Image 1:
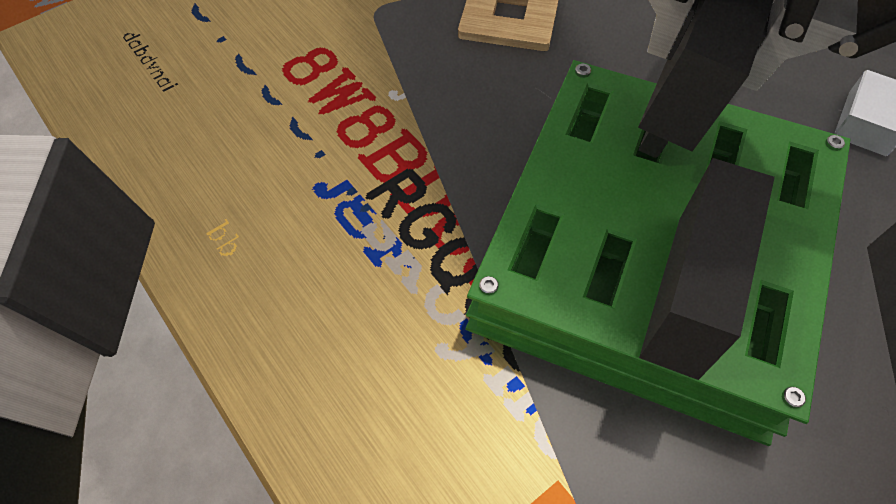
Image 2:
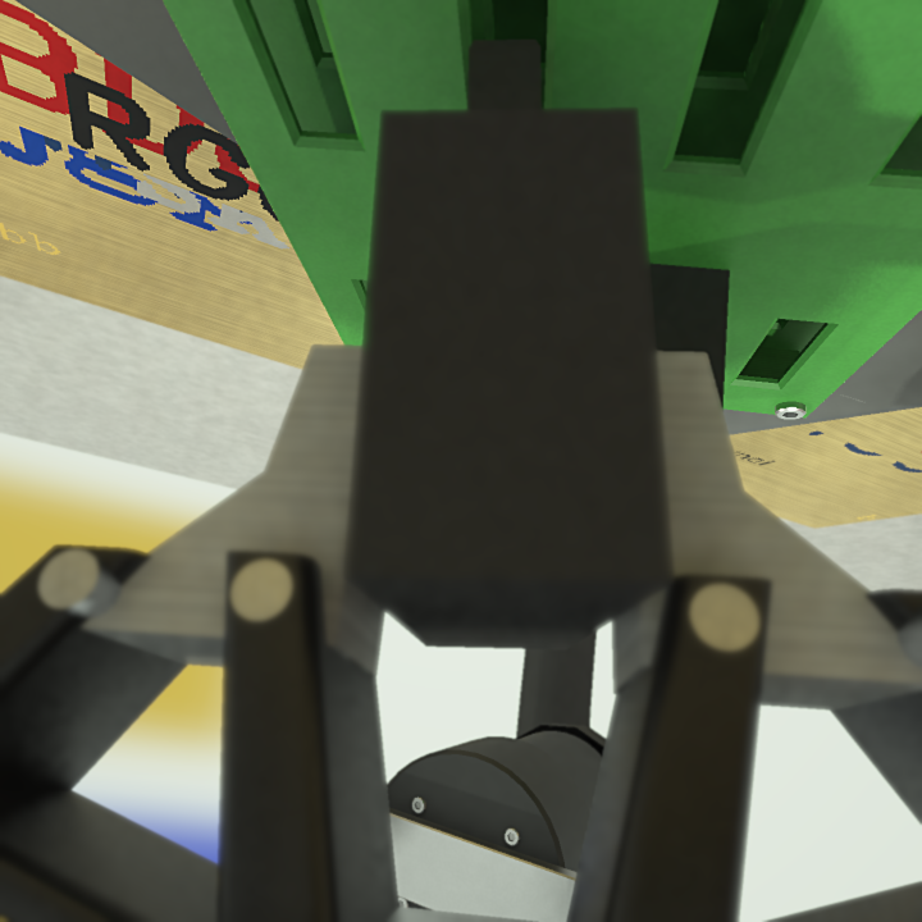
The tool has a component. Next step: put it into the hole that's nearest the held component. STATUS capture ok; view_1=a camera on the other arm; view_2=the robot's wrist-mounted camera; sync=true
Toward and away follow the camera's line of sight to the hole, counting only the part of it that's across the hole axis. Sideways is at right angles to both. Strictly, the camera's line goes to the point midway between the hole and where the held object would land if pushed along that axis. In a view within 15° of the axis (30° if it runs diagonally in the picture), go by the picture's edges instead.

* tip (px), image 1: [655, 132]
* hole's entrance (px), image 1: [656, 131]
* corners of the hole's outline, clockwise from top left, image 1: [653, 104], [676, 110], [659, 161], [636, 154]
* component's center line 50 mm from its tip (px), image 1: [722, 28]
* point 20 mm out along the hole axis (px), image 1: [671, 94]
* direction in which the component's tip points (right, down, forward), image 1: [-0.12, 0.47, 0.87]
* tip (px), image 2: [502, 124]
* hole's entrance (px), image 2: [508, 74]
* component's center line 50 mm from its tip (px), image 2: [499, 524]
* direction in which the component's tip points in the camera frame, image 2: [0.02, -0.94, 0.33]
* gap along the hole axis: 3.6 mm
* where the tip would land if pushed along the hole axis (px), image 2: [506, 100]
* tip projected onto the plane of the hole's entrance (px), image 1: [653, 139]

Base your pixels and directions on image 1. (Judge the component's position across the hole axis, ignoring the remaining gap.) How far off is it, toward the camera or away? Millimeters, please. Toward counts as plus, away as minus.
+3.9 mm

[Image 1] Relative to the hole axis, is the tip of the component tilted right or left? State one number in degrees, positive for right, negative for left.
-7.7

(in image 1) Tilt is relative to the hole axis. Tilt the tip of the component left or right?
Right

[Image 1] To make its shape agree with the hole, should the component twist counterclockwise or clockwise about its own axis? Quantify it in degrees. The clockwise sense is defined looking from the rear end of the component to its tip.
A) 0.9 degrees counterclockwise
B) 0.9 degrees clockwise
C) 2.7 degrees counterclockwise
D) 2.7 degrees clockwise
C

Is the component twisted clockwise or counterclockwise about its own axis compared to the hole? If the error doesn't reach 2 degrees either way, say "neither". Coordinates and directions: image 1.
clockwise

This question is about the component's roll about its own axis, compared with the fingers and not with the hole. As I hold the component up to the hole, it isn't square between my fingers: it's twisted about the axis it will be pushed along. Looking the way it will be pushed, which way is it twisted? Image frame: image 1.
Clockwise

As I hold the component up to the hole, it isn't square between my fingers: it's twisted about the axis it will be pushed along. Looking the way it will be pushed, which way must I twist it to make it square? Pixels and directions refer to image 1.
Counterclockwise

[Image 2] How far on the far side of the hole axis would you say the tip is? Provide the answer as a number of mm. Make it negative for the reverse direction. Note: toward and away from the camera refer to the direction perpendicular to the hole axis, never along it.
3.9

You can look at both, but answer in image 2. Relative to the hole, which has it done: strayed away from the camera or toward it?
away

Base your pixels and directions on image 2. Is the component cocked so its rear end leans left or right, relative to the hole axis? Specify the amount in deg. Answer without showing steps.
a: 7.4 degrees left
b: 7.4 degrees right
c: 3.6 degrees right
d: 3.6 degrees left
b
